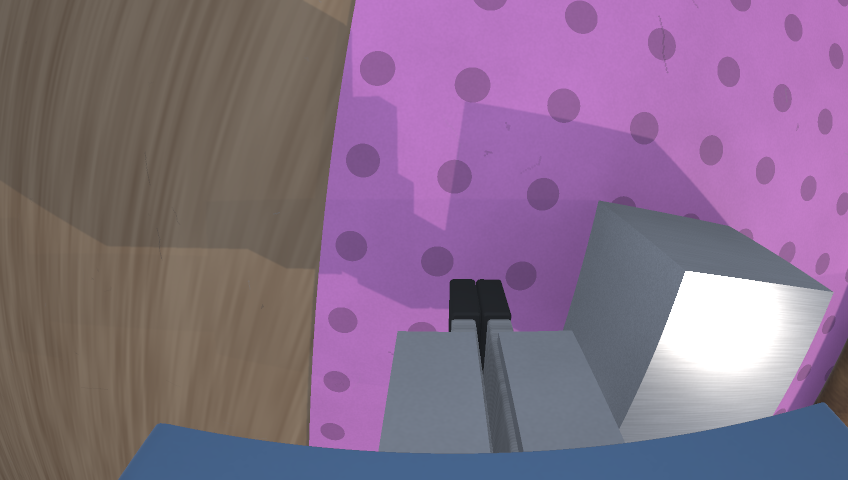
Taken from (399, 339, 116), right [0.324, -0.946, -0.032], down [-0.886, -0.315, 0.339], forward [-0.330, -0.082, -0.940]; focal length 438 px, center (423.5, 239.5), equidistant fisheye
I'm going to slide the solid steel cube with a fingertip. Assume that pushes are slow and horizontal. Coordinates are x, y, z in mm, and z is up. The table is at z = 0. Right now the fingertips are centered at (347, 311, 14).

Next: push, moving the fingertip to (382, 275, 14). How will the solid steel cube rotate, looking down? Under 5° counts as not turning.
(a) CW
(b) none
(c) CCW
a

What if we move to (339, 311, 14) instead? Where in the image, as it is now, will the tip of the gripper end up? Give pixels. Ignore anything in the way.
(462, 342)
